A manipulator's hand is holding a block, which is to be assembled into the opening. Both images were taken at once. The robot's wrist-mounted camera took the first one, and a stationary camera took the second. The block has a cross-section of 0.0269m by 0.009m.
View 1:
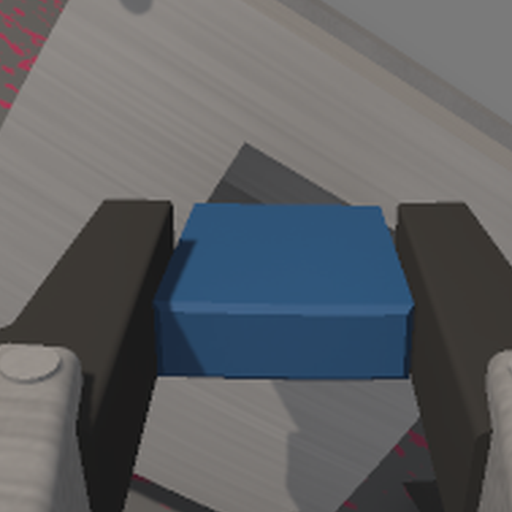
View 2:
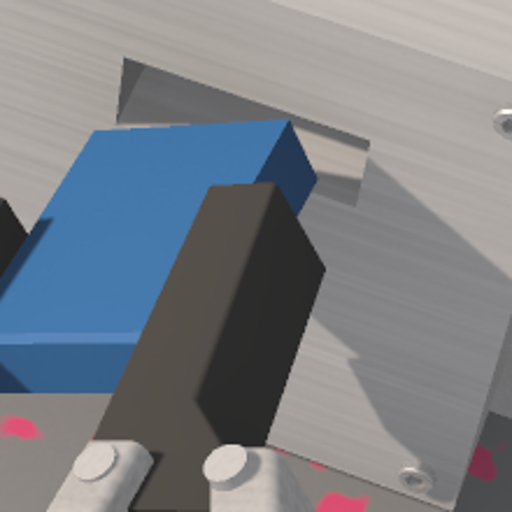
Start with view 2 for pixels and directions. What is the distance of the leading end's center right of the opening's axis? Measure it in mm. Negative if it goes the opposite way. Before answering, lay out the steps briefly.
Leading end at [206, 150], opening at [240, 132]
Gap along the axis ≈ 2.8 mm
Pushed straight in, it lands at [214, 133]
Its miss has a component of 22.7 px left
Scale that way ≈ 8.57 px/mm
Offset = 22.7 / 8.57 = 2.6 mm
Answer: -2.6
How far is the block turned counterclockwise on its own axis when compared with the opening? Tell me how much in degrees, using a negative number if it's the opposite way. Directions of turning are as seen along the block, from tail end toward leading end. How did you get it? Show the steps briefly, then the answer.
Across its leading end, its midline runs from [194, 125] to [218, 174]
Matched to the opening, that would run from [210, 128] to [203, 171]
So it's rolled about 32° counterclockwise
Answer: 32
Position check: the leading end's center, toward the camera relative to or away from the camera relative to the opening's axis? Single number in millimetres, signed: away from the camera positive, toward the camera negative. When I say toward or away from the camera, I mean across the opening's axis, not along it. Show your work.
View 2: leading end at [206, 150], opening at [240, 132]
View 1: leading end at [287, 232], opening at [309, 225]
Let g be the gap along the axis, d the offset away from view 2's camera, and s the offset to the right in view 2
s ≈ -2.6 mm
In view 2 it looks 3.5 mm out along the axis: 0.78 g + 0.63 d = 3.5
In view 1 it looks -3.4 mm across the axis (right is positive): -0.73 d + 0.68 s = -3.4
Solving: g = 2.7 mm, d = 2.2 mm
Answer: 2.2
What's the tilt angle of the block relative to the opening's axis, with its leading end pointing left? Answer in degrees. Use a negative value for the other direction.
-4
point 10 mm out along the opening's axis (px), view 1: [312, 254]
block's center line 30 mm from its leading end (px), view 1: [283, 320]
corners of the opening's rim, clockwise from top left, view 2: [123, 56], [370, 140], [355, 207], [115, 124]
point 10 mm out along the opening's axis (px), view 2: [211, 193]
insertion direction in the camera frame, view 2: [0.37, -0.67, 0.64]
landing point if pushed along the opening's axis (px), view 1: [286, 224]
